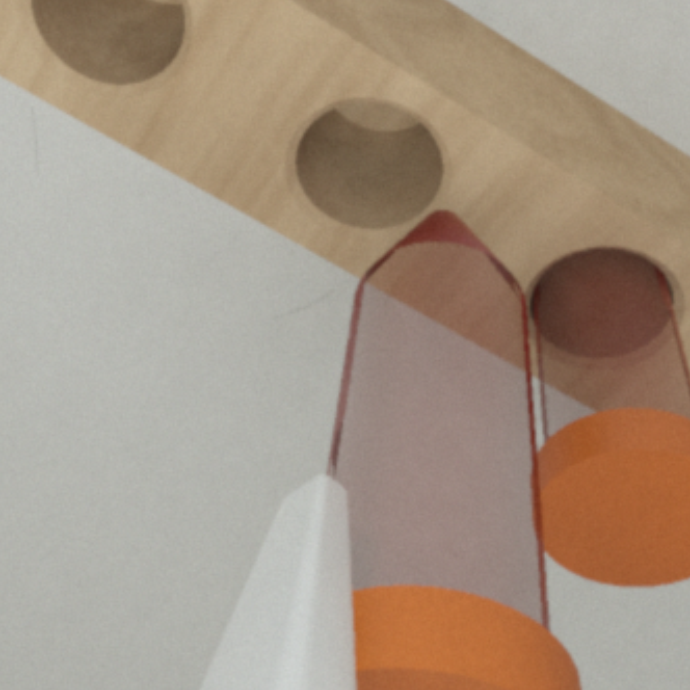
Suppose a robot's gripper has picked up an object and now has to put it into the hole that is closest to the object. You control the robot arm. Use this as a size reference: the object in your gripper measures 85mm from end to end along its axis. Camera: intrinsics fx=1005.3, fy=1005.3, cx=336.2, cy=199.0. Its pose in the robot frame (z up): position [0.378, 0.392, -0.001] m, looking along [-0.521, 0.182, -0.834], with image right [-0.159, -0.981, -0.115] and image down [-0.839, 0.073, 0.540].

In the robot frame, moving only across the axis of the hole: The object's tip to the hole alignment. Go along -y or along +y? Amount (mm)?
+y, 12.9 mm
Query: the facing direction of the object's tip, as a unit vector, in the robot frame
[0.00, 0.00, -1.00]
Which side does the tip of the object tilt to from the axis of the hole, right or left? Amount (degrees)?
left, 0.1°
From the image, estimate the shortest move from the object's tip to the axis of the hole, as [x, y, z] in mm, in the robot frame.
[2.6, 12.9, 0.0]
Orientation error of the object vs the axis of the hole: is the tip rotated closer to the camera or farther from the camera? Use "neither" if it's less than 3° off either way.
neither
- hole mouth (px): [368, 172]
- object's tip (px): [442, 225]
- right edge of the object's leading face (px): [461, 227]
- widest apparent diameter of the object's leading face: 38 px
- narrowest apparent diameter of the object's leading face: 31 px
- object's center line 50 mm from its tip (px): [432, 463]
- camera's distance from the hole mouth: 17.3 cm
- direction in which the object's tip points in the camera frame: [0.11, -0.54, 0.84]
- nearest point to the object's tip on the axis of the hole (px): [360, 217]
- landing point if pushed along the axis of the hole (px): [444, 180]
